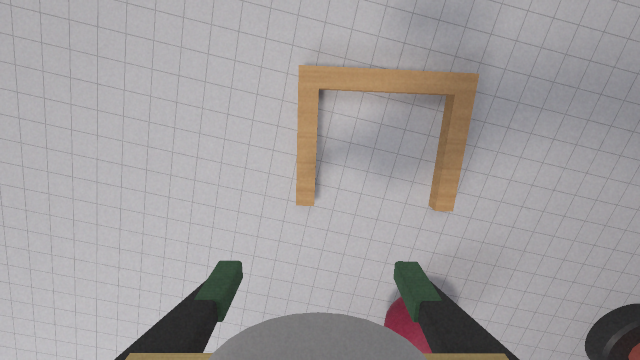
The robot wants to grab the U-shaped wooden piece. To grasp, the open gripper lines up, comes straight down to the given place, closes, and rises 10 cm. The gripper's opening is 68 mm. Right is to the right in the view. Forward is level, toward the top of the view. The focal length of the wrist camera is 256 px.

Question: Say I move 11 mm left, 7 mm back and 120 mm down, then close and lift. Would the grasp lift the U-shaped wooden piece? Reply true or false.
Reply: true

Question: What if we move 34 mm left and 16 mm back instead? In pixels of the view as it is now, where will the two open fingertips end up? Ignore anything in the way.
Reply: [172, 300] and [318, 300]

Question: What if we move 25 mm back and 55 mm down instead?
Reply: [269, 253] and [368, 253]

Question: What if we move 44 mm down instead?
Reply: [263, 226] and [373, 227]

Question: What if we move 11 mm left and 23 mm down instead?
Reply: [234, 244] and [361, 244]
